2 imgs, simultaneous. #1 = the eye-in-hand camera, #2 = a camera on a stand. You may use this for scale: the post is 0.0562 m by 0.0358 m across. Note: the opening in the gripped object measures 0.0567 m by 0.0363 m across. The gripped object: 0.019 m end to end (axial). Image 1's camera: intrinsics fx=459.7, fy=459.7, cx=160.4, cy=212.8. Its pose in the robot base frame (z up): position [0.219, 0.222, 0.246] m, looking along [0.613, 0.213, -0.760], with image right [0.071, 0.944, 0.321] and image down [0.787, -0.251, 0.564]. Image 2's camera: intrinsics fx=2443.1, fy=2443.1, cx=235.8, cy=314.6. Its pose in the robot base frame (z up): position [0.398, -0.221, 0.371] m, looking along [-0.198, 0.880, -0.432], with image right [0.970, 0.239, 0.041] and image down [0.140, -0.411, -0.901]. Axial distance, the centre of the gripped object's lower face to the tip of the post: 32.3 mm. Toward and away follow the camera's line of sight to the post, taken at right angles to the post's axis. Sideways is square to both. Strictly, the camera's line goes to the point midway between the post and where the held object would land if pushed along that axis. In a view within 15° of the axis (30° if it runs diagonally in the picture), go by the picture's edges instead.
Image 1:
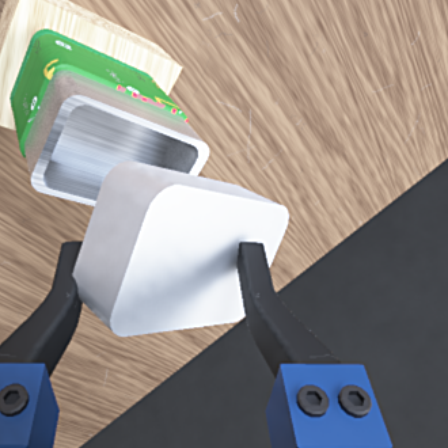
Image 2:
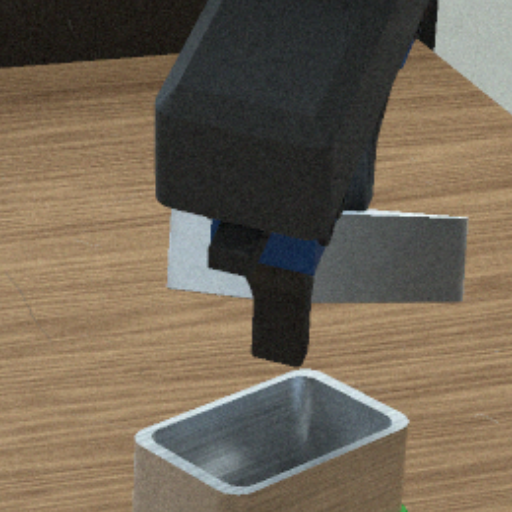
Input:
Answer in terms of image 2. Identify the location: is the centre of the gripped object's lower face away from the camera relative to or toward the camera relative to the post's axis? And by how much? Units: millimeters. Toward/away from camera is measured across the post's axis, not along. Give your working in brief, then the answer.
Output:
Image 2: leading end at (316, 295), post at (273, 428)
Image 1: leading end at (167, 236), post at (124, 166)
Let g be the gap along the axis, d the offset away from image 2's camera, and s the offset to the right in image 2
s ≈ 7.8 mm
In image 2 it looks 29.5 mm out along the axis: 0.88 g + 0.47 d = 29.5
In image 1 it looks 1.5 mm across the axis (right is positive): 0.99 d - 0.11 s = 1.5
Solving: g = 32.3 mm, d = 2.4 mm
Answer: away, 2.4 mm
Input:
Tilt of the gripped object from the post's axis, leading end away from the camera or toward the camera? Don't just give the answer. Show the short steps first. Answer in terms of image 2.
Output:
If it were straight, the gripped object would be seen about 65° from end-on
It's seen about 87° from end-on
Its rear end leans 87 - 65 = 22° away from the camera, so its leading end points toward the camera
Answer: toward
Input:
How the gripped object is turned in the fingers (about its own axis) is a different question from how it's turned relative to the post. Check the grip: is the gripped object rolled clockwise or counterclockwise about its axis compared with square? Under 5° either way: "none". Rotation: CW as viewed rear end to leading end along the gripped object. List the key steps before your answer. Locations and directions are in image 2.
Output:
Across its leading end, its midline runs from (252, 287) to (384, 303)
Square in the fingers, that would run from (230, 288) to (404, 302)
So it's rolled about 25° clockwise
Answer: clockwise
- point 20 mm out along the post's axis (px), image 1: (141, 198)
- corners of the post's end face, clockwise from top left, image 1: (68, 89), (214, 146), (167, 225), (26, 188)
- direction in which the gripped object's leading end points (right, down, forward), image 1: [-0.64, -0.38, 0.67]
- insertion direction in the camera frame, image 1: [-0.32, -0.56, 0.76]
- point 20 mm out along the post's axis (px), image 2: (277, 348)
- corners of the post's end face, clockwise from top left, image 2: (124, 436), (307, 365), (418, 421), (234, 500)
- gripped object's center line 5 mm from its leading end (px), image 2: (317, 272)
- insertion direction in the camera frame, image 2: [-0.04, 0.90, 0.43]
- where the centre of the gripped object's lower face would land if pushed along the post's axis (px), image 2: (308, 426)
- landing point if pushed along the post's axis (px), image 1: (137, 181)
